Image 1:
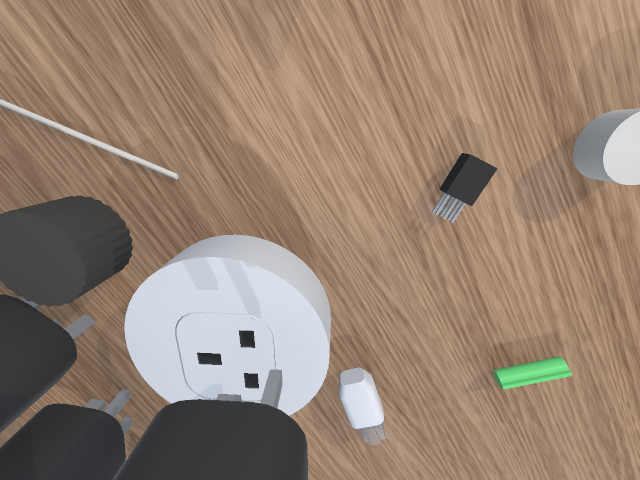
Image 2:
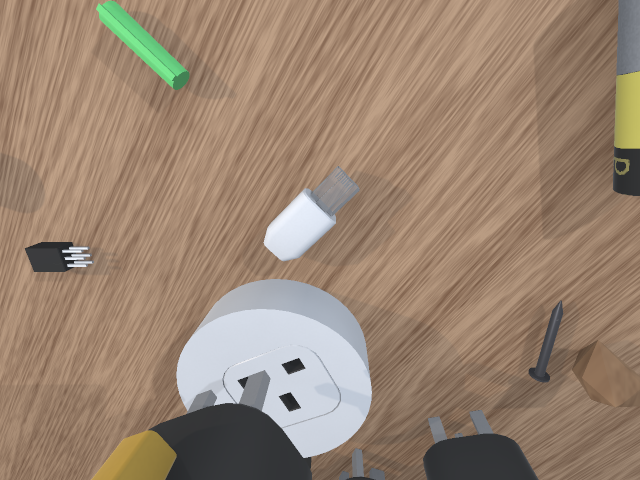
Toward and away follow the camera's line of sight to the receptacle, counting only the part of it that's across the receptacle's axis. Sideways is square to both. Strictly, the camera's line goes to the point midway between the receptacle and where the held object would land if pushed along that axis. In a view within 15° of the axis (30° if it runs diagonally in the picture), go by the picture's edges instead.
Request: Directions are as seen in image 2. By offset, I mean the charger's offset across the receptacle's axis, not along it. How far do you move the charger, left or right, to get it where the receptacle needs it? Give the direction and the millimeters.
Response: 11.5 mm right
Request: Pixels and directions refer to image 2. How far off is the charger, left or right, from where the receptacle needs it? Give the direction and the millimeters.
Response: 11.5 mm left
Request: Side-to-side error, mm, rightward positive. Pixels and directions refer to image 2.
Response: -11.5 mm
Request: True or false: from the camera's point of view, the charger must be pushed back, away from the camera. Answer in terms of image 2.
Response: True
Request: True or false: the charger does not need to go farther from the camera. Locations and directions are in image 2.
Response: False
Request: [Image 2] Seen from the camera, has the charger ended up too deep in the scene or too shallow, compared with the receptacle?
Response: Too shallow
